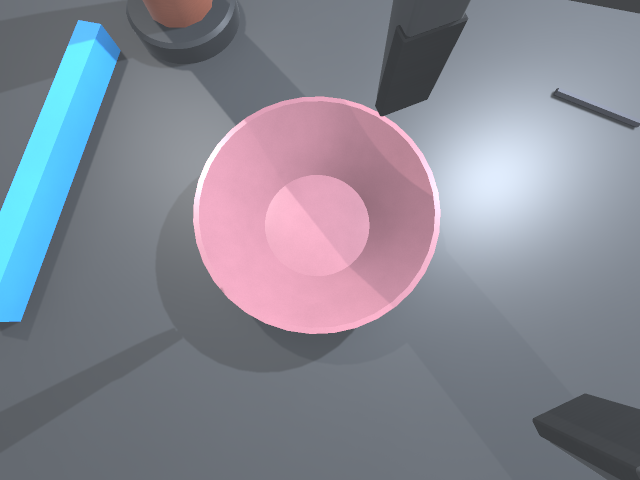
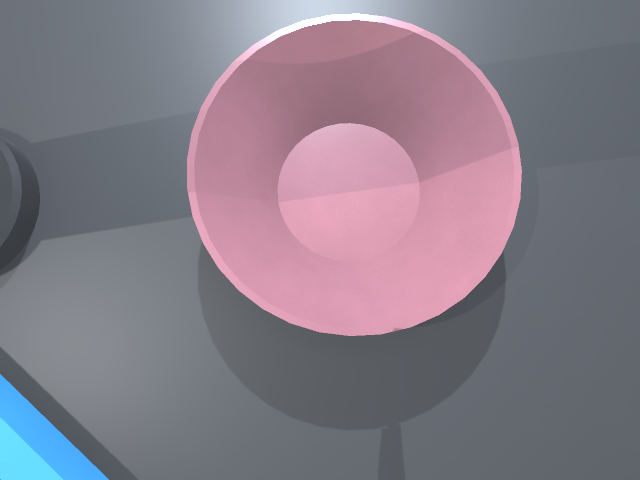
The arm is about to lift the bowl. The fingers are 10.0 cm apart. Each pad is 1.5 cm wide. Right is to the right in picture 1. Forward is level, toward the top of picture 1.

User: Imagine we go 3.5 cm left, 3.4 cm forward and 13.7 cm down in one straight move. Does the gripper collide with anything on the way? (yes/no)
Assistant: yes
